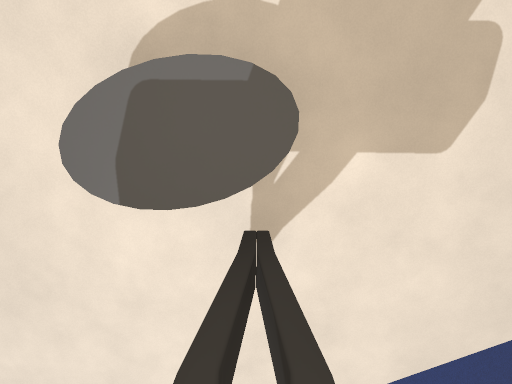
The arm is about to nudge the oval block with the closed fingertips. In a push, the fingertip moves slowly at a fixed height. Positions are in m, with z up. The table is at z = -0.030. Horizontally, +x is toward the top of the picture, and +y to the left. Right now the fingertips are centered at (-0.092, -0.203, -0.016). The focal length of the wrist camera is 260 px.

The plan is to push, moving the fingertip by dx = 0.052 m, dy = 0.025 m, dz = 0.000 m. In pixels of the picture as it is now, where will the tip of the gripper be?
(203, 150)

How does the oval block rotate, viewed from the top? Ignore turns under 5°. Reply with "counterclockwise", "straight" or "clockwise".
straight

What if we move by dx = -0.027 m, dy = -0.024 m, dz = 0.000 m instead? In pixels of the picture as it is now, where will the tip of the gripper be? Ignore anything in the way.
(298, 292)

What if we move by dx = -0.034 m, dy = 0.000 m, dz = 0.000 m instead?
(256, 301)
